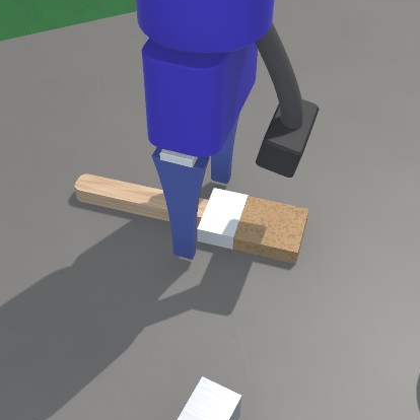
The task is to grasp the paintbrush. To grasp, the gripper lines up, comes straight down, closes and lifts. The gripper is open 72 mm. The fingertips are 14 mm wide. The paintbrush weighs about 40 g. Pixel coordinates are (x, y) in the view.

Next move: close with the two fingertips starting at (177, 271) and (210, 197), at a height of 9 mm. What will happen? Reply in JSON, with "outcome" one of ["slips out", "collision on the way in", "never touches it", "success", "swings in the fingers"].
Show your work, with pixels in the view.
Way in: a finger hits the paintbrush at (211, 194).
Answer: {"outcome": "collision on the way in"}
